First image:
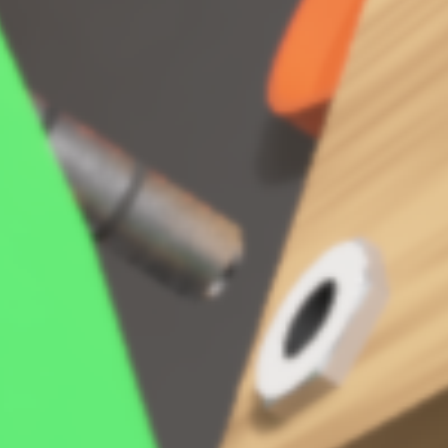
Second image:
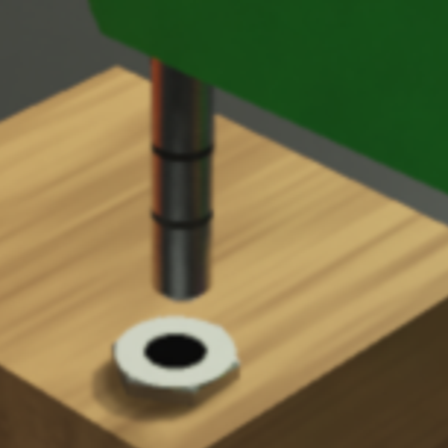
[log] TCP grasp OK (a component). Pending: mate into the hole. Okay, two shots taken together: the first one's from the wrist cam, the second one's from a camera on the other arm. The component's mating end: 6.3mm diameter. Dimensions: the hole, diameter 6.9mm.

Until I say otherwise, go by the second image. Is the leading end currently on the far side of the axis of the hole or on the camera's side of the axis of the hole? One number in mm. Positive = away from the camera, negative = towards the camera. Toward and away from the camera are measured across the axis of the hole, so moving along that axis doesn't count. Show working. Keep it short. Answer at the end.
The second image: leading end at (181,290), hole at (175,351)
The first image: leading end at (222,270), hole at (309,319)
Let g be the gap along the axis, d the offset away from the second image's camera, and s the offset to the right in the second image
s ≈ 0.7 mm
In the second image it looks 6.2 mm out along the axis: 0.82 g + 0.57 d = 6.2
In the first image it looks 0.3 mm across the axis (down is positive): -0.99 d + 0.15 s = 0.3
Solving: g = 7.7 mm, d = -0.2 mm
So: -0.2
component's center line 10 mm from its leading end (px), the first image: (108,196)
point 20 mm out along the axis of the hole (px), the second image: (175,184)
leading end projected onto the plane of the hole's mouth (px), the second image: (181,352)
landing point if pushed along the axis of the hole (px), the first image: (309,324)
